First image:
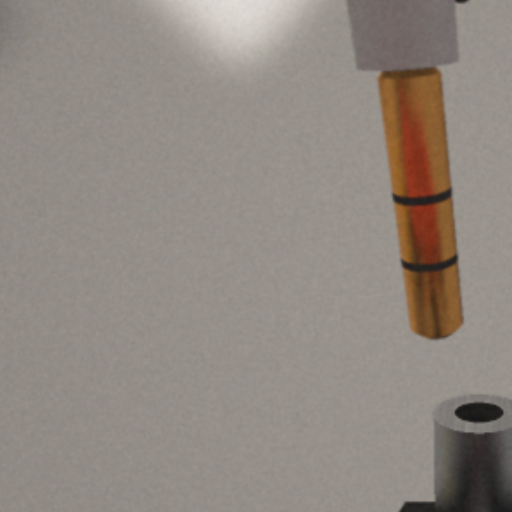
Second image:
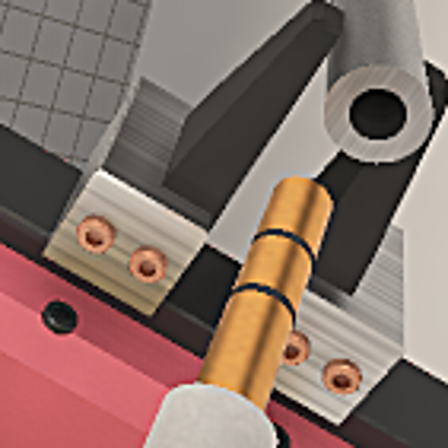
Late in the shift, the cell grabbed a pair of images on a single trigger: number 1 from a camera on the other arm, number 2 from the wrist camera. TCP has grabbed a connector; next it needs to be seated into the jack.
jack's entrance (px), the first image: x=479, y=412
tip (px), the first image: x=437, y=329
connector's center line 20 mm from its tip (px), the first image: x=419, y=164
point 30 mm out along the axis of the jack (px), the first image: x=479, y=185
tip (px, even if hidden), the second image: x=304, y=195
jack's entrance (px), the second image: x=377, y=114
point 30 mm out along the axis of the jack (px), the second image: x=385, y=261
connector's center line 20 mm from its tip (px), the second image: x=251, y=336
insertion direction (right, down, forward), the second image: [0.15, -0.35, 0.92]
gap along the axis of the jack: 13.3 mm
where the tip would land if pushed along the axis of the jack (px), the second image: x=308, y=137
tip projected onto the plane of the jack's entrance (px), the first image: x=438, y=436
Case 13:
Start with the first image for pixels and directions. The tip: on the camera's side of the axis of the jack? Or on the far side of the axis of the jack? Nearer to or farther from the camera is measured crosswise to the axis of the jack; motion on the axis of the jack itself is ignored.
camera's side
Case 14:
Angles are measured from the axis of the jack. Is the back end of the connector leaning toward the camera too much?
Yes
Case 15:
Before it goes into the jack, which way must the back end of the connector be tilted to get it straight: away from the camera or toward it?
The back end must be tilted 15° away from the camera.
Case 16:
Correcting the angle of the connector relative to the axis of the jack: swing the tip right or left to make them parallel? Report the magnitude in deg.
4° left
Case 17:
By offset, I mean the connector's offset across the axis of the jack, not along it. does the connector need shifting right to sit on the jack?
yes
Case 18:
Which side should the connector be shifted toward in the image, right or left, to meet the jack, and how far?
Right, 5.2 mm
